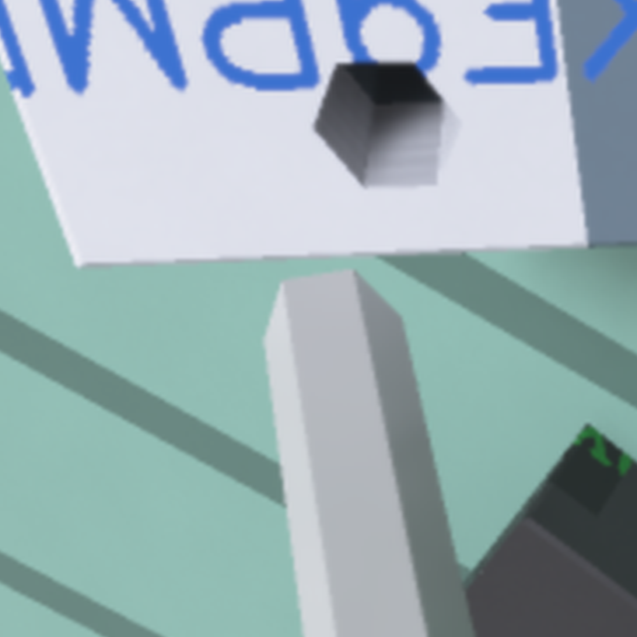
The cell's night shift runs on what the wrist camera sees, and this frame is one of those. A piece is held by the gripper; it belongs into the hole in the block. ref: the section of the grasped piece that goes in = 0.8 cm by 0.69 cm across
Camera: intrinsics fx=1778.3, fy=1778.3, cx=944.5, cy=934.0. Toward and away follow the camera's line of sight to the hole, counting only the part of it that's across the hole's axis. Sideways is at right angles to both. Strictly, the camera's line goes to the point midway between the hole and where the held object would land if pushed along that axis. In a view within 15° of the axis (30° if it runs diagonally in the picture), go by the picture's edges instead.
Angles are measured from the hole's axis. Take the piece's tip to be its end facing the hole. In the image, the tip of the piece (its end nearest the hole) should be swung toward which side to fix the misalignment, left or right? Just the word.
right
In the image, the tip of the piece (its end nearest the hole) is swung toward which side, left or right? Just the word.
left
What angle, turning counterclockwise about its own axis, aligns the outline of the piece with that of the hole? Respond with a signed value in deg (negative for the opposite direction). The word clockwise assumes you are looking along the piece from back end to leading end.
-2
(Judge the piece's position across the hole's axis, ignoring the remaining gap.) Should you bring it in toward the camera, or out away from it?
In toward the camera
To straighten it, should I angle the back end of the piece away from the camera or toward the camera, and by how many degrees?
Away from the camera, 4 degrees
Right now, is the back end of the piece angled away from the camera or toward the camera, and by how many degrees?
Toward the camera, 4 degrees
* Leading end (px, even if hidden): (332, 324)
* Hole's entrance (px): (387, 125)
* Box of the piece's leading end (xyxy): [275, 274, 388, 371]
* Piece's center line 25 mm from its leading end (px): (379, 583)
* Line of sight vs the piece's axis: 30°
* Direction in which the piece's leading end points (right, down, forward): [-0.30, -0.73, 0.61]
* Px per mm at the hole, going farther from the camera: 15.1
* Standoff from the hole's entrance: 16 mm
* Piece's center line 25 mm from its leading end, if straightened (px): (295, 598)
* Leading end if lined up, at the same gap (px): (372, 260)
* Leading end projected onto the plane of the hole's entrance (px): (351, 187)
